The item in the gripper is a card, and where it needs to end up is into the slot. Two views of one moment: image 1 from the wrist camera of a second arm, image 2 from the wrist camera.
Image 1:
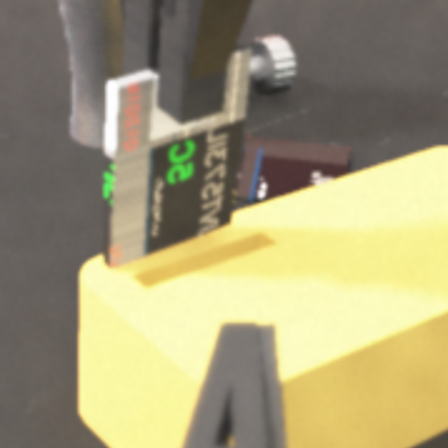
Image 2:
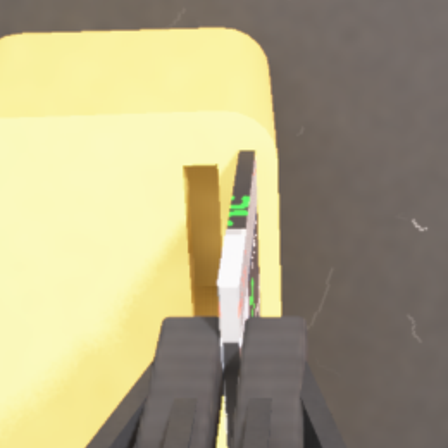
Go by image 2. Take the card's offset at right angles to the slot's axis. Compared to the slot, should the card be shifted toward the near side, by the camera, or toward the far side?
Toward the far side, 3.2 mm.
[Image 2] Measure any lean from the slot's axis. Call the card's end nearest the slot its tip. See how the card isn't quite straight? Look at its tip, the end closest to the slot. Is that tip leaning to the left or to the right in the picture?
Right
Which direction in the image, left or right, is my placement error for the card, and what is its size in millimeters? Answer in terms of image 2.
Right, 5.7 mm
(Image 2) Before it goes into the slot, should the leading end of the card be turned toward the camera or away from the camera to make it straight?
toward
